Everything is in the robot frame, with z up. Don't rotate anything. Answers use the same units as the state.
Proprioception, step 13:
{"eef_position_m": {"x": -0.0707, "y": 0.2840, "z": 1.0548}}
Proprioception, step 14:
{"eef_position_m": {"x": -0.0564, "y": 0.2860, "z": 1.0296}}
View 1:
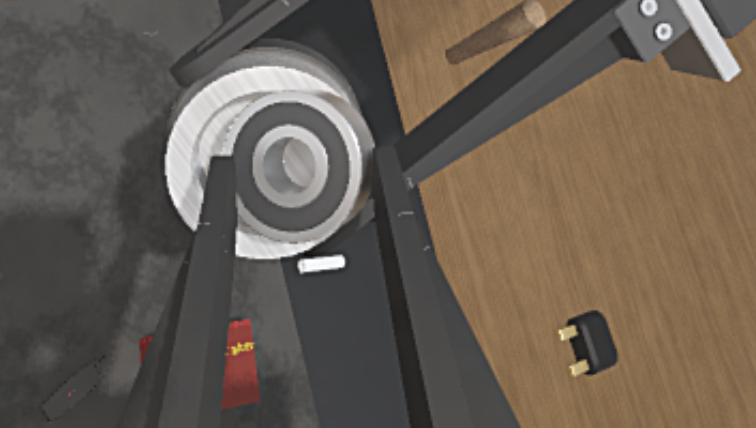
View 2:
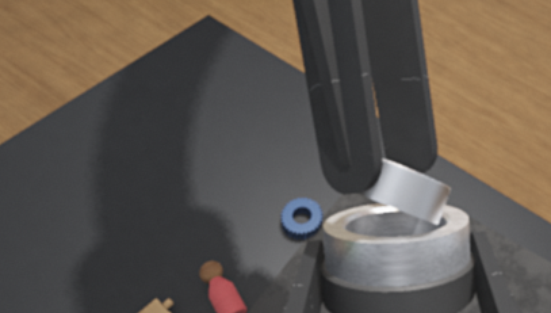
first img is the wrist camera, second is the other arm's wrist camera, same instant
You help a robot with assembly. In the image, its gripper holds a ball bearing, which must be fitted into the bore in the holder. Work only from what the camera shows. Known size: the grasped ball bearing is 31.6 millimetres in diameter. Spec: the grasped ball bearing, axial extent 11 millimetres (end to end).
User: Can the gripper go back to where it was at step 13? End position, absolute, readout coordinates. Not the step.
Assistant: {"x": -0.0707, "y": 0.2840, "z": 1.0548}
